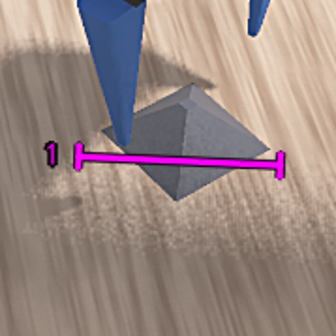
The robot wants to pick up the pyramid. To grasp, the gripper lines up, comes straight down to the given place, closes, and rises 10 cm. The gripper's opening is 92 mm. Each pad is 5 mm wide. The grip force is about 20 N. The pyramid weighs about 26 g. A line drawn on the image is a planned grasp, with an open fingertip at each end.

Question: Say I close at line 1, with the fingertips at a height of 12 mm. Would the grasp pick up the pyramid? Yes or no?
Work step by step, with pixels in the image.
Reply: Open fingertips: [78, 156] and [280, 165]
Way in: clear.
Between the pads: nothing. They close 2 mm short of it.
Answer: No
